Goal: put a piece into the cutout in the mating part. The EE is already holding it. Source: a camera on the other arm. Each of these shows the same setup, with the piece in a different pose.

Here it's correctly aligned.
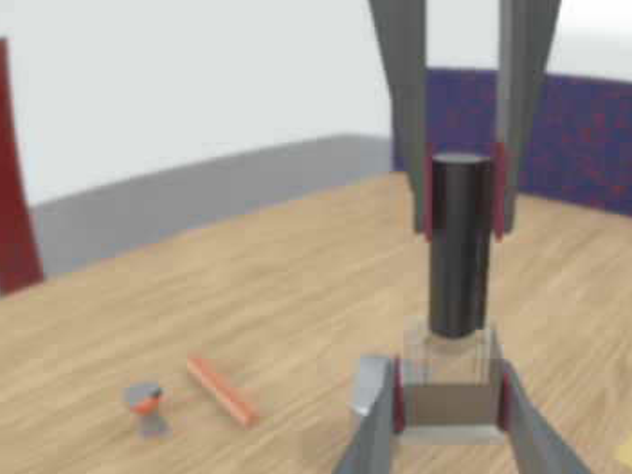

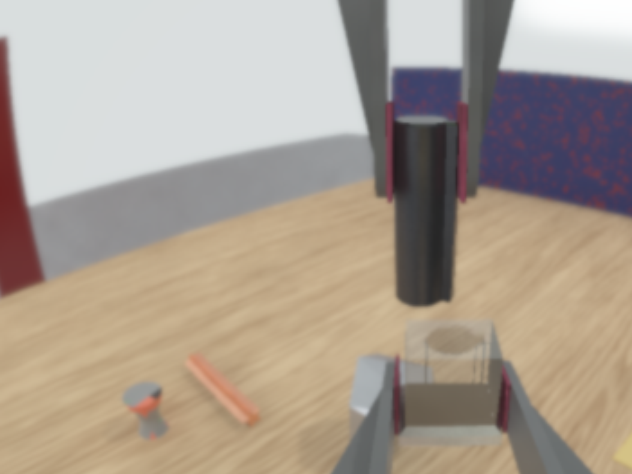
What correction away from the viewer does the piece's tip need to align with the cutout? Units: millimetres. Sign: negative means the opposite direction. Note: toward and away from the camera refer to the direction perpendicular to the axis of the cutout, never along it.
-0.1
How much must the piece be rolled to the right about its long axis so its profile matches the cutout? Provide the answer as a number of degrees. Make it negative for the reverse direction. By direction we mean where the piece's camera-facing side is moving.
18.2
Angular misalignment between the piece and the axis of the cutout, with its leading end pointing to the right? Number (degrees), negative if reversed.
-0.3
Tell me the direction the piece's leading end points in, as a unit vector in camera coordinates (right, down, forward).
[0.00, 0.89, 0.45]

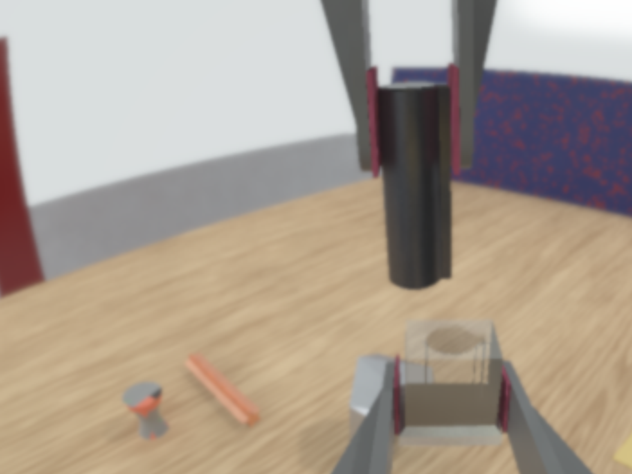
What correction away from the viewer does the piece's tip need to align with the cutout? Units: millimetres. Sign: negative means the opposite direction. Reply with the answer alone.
5.6
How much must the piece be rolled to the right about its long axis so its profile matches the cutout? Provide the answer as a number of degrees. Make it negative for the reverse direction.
0.3
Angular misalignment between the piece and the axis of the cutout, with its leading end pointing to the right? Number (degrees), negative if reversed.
1.9
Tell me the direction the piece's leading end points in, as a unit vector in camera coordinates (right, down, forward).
[0.04, 0.89, 0.46]

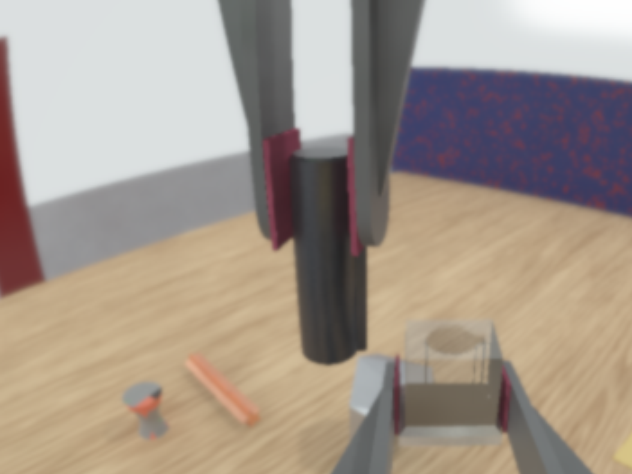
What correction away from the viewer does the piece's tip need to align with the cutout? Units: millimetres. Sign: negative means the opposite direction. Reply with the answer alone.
14.6
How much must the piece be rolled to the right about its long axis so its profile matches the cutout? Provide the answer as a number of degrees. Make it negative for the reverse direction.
-10.5
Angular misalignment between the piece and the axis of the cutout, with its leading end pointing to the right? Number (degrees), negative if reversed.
-1.9
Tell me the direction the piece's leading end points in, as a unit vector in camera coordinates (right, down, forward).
[-0.03, 0.91, 0.42]

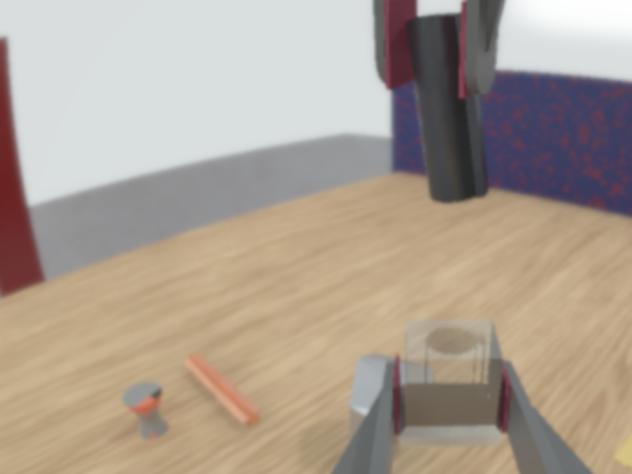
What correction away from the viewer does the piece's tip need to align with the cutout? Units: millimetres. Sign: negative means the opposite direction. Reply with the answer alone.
-5.5
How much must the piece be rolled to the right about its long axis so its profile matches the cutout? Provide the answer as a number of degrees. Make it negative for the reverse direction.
25.5
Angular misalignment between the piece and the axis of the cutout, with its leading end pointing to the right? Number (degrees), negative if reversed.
7.7
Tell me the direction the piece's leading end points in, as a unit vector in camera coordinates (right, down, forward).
[0.13, 0.91, 0.39]

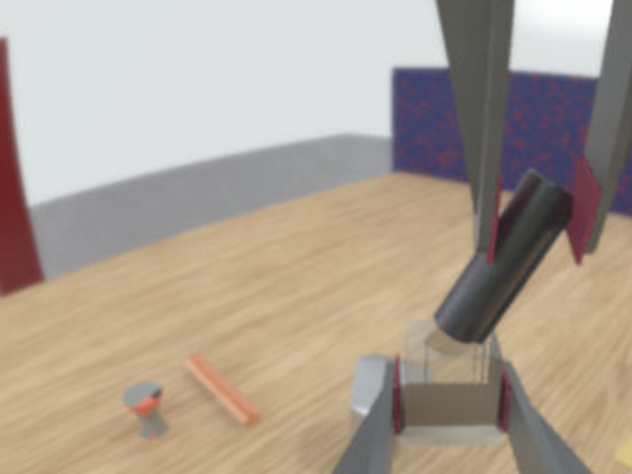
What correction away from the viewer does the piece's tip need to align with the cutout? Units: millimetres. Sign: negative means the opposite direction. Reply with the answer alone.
2.1
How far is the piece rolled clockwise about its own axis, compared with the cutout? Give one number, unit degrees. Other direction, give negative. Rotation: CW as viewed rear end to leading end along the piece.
1.2
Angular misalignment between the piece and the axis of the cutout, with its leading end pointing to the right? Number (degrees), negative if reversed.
-30.1
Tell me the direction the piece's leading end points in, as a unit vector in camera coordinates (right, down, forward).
[-0.51, 0.80, 0.31]

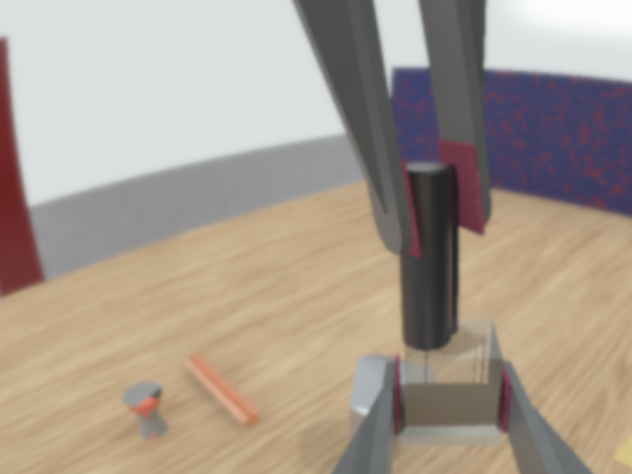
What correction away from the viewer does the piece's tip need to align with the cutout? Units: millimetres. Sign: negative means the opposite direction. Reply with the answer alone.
2.7
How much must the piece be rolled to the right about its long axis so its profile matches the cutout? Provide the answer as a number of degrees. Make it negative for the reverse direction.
-26.9
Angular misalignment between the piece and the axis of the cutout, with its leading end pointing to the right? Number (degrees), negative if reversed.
1.6
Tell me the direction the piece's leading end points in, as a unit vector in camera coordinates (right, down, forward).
[0.03, 0.93, 0.37]

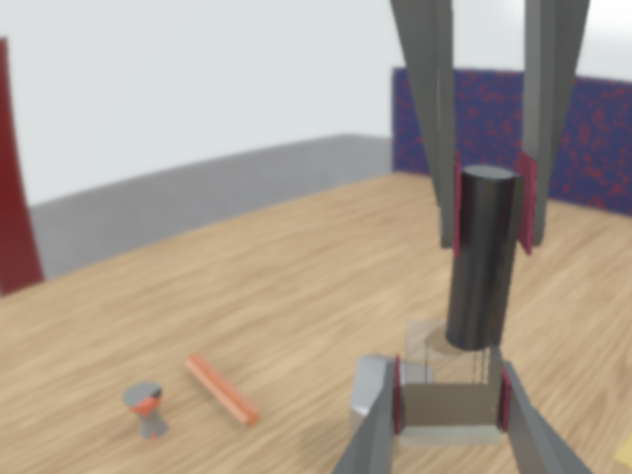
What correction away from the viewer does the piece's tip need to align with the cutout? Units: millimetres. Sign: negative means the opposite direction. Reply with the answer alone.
1.2
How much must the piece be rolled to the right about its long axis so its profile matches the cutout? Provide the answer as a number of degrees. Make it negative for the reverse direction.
9.8
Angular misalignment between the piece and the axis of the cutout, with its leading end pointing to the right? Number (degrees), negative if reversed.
-3.4
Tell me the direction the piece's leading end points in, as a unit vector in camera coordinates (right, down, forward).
[-0.06, 0.90, 0.43]
